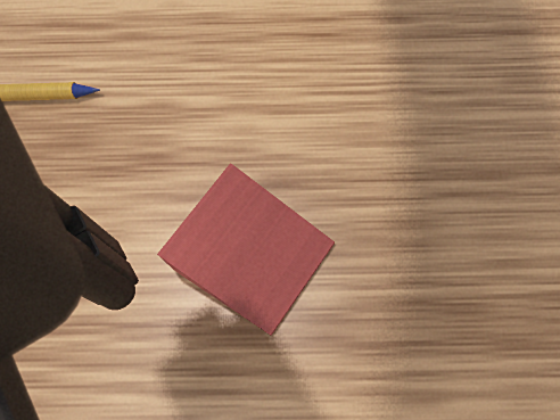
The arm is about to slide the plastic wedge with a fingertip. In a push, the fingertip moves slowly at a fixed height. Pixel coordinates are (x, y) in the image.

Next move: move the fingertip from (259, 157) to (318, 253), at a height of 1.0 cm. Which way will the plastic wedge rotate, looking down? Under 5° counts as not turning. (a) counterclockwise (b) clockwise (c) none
b
